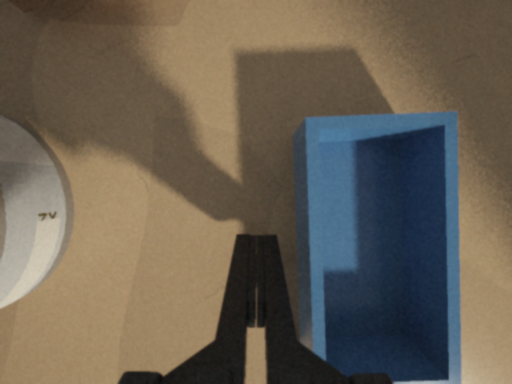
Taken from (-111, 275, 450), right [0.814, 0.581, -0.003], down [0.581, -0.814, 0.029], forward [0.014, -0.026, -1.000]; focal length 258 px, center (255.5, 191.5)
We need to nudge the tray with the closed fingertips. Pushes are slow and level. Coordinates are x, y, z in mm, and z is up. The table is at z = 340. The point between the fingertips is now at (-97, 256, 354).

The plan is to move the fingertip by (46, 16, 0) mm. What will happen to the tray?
It slides, and turns counterclockwise by about 30° (seen from above).

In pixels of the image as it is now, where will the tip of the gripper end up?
(381, 282)

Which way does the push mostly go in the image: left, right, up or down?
right

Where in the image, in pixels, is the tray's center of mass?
(362, 244)
